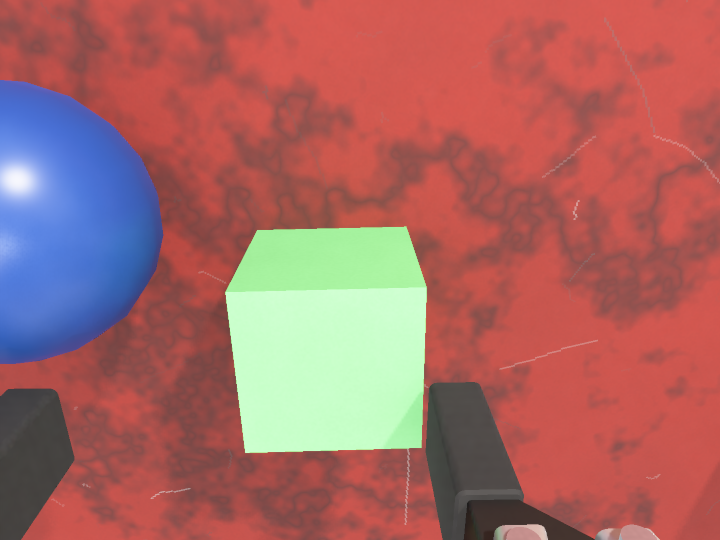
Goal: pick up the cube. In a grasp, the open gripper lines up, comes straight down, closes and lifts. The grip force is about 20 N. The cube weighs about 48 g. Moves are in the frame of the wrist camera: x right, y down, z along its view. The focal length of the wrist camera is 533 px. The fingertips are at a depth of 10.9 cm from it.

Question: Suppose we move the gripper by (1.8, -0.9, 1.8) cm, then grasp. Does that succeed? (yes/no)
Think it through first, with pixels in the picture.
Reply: Open fingertips: (184, 366) and (492, 362)
Their height above the table: 2.0 cm
Way in: clear.
The fingers overlap it by 1.8 cm from their tips.
Width at the pads: 3.7 cm
Once gripped, the pads press on it head-on.
Weight: about 48 g
Center of mass: (332, 330), 0.8 cm horizontally from the middle of where it's gripped
The pads can hold that.
Answer: yes
